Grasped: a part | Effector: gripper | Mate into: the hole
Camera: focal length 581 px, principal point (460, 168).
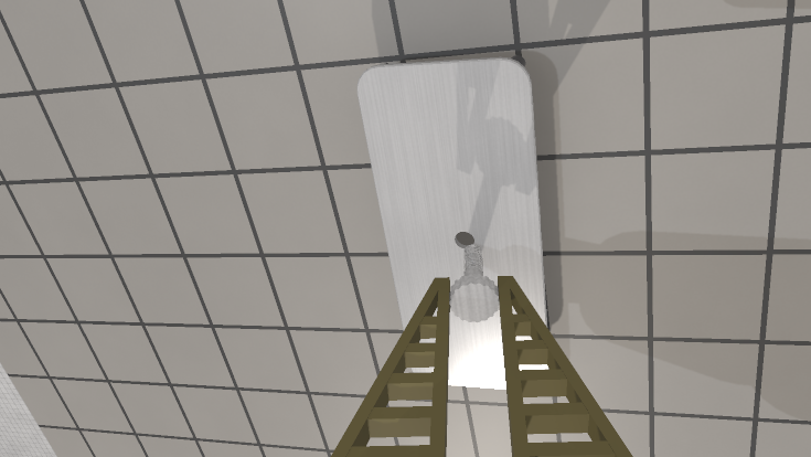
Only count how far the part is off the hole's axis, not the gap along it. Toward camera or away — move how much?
2.5 mm toward the camera.
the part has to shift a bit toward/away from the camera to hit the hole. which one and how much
toward, 2.5 mm
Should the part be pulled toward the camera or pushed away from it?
pulled
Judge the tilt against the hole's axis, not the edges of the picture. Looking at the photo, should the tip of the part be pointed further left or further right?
It should be pointed further right.
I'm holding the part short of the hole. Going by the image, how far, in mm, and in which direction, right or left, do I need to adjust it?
3.7 mm, left
